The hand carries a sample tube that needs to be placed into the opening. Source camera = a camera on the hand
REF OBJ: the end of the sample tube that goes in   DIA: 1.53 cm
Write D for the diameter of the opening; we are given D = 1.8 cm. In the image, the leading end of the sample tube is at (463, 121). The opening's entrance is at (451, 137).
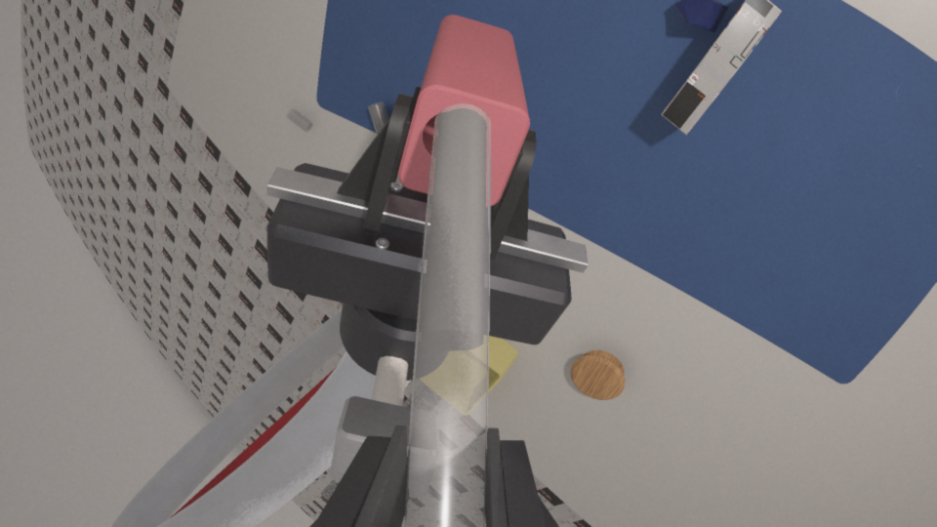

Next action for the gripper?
Swing the sample tube's rear end 20.1° nearer to the camera, pivoting on its tip. Shift the sample tube 3.0 mm to the left and 12.5 mm further from the camera. Then slide it straight in.

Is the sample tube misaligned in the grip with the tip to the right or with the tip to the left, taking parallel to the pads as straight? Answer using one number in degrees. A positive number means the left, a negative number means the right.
-0.5

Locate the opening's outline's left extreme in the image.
(422, 135)

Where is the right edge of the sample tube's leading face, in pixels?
(488, 123)

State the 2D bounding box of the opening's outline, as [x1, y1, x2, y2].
[422, 111, 480, 162]

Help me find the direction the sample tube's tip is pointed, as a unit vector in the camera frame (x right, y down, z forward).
[0.03, -0.88, 0.48]

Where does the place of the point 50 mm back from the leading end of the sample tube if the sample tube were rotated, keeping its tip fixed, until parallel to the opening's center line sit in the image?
(454, 232)

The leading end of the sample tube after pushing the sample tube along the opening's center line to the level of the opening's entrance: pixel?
(464, 102)
